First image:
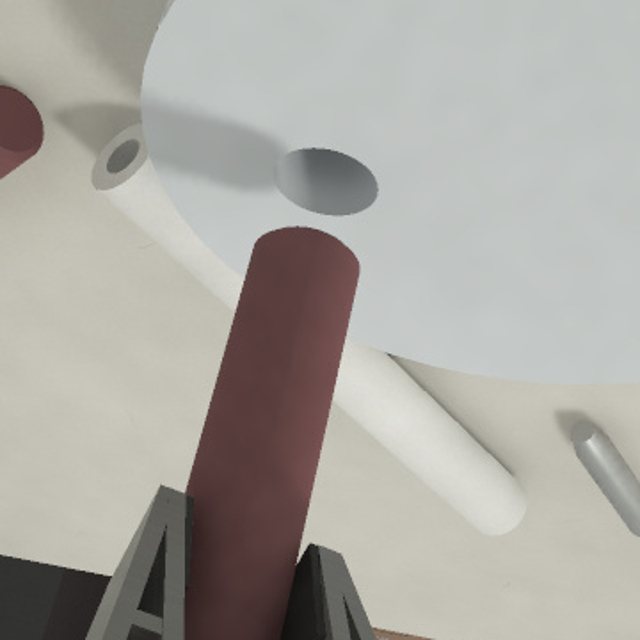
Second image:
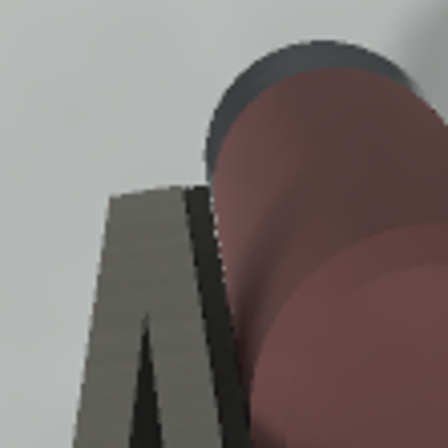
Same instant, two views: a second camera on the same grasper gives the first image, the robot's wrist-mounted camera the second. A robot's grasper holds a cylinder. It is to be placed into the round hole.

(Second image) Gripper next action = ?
It's lined up and straight, so slide it straight in.
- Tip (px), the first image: [308, 253]
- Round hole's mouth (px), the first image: [325, 182]
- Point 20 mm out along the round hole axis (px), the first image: [295, 303]
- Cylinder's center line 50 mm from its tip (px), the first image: [217, 619]
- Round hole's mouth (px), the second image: [326, 162]
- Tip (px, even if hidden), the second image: [339, 193]
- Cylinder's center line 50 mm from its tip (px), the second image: [424, 373]
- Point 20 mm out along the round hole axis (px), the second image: [348, 211]
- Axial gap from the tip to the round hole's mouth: 12.1 mm
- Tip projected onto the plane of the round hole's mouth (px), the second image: [326, 165]
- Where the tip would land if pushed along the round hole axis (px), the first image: [325, 182]
